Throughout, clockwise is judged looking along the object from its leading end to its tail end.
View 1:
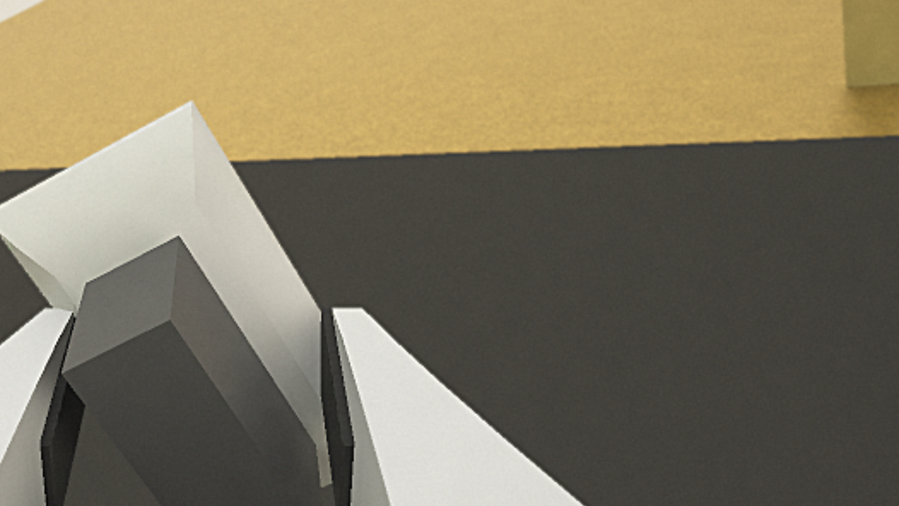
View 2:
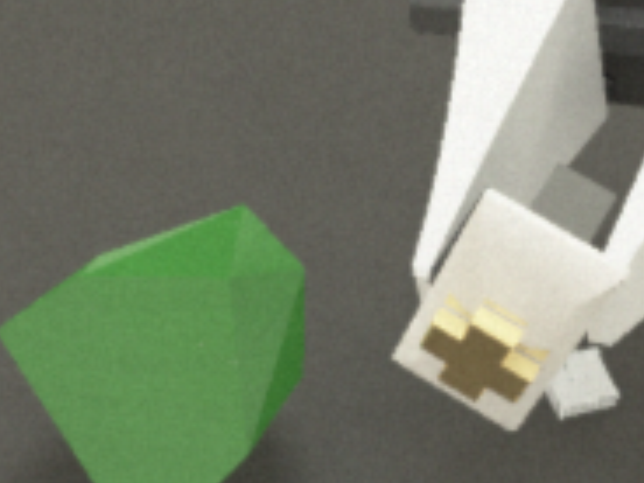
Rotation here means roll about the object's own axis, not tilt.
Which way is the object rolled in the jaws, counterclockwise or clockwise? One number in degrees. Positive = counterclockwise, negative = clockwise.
-29
